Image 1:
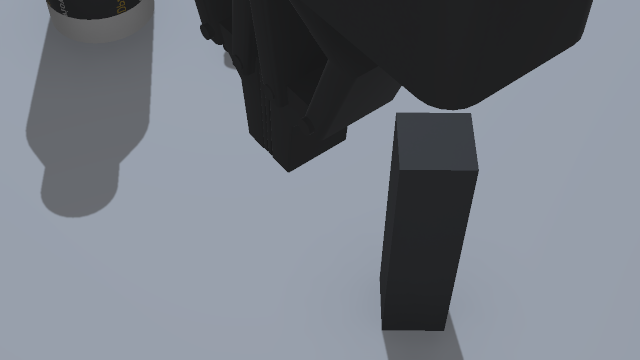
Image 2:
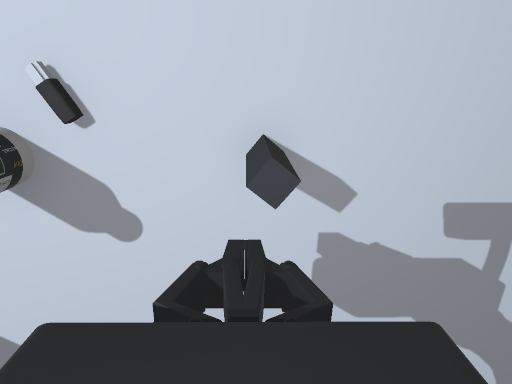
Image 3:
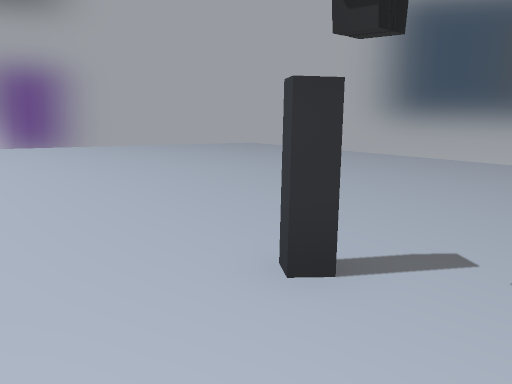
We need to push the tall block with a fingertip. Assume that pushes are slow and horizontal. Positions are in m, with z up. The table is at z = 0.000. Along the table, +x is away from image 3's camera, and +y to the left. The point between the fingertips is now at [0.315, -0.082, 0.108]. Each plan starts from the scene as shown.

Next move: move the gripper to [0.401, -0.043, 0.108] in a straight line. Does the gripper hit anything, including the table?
No.

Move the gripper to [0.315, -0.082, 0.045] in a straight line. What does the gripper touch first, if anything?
Nothing
